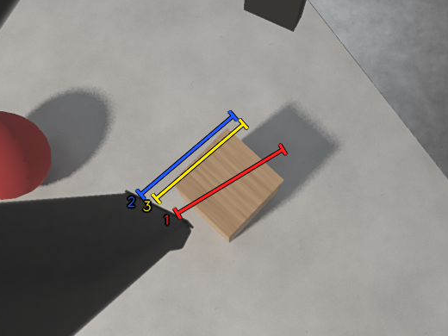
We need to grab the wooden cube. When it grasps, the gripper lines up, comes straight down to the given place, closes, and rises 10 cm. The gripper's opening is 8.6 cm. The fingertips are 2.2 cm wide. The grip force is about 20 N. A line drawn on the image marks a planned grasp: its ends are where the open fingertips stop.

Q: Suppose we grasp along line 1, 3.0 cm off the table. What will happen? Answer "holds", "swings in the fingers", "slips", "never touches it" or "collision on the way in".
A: holds
